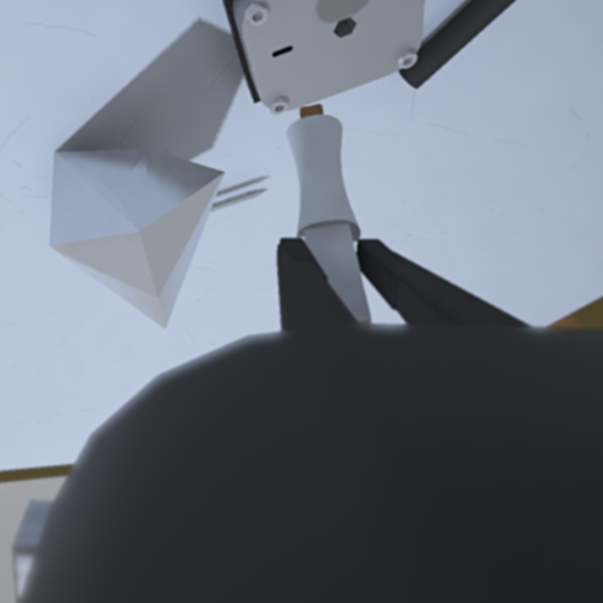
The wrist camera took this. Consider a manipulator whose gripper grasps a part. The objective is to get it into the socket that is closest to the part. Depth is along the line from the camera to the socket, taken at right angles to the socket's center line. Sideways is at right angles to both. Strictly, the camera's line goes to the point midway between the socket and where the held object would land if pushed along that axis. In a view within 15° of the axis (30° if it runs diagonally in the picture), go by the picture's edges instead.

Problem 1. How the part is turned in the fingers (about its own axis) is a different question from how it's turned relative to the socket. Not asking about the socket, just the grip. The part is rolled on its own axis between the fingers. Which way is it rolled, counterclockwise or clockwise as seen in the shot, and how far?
Counterclockwise, 18°
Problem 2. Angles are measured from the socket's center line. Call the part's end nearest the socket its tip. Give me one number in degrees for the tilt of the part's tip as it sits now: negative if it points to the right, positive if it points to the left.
-12°
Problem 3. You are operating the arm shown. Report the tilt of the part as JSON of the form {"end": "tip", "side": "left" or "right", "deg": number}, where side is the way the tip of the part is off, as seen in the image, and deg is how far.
{"end": "tip", "side": "right", "deg": 12}
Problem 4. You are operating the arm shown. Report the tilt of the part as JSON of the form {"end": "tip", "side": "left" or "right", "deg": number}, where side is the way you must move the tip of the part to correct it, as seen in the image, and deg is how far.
{"end": "tip", "side": "left", "deg": 12}
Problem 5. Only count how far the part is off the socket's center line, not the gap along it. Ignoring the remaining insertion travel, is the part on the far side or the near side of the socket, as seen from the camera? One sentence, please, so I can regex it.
It is on the near side.
